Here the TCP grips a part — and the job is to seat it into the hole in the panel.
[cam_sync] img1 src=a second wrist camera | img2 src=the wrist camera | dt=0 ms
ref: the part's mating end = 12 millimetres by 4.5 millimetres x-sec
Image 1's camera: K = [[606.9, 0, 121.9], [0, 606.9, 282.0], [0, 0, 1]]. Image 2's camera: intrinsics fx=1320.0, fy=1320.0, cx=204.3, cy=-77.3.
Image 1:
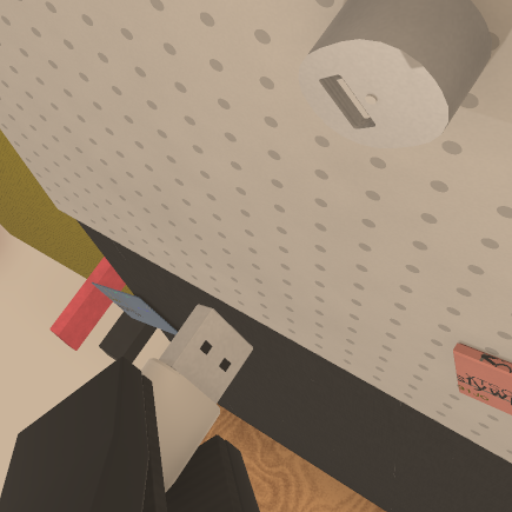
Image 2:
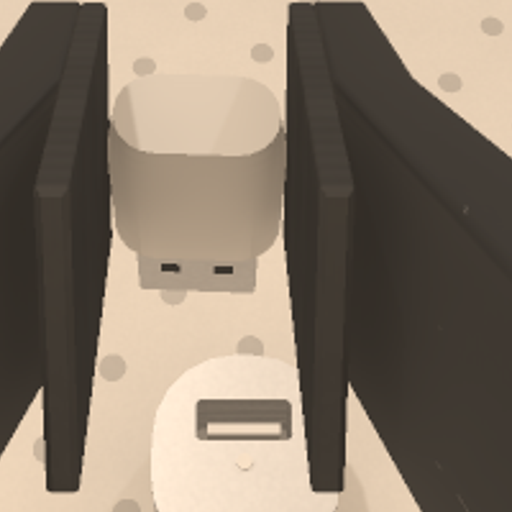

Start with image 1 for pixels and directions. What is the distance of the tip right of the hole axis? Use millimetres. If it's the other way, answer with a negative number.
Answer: 4.7
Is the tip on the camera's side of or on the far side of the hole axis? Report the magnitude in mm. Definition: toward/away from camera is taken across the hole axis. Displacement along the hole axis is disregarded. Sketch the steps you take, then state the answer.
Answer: Image 1: tip at (226, 325), hole at (347, 103)
Image 2: tip at (198, 271), hole at (243, 419)
Let g be the gap along the axis, d the offset away from image 1's camera, and s the offset to the right in image 1
s ≈ 4.7 mm
In image 1 it looks 39.4 mm out along the axis: 0.82 g + 0.58 d - 0.01 s = 39.4
In image 2 it looks -5.8 mm across the axis (right is positive): -0.63 d - 0.77 s = -5.8
Solving: g = 45.7 mm, d = 3.5 mm
Answer: Far side, 3.5 mm
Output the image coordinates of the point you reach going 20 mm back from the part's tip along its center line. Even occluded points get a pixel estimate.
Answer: (159, 423)
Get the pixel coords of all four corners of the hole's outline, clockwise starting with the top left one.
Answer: (317, 79), (339, 74), (377, 126), (354, 129)
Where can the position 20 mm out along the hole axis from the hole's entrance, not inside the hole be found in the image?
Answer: (288, 187)
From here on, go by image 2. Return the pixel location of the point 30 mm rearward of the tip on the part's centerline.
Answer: (196, 127)
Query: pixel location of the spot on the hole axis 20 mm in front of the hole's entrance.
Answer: (247, 364)
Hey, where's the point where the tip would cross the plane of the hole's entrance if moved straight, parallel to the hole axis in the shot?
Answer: (199, 418)
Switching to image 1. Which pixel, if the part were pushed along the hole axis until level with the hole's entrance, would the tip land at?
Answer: (363, 126)
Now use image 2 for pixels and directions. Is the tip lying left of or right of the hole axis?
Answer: Left
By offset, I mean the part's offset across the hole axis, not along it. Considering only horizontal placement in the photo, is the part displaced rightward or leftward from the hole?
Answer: It's displaced leftward.
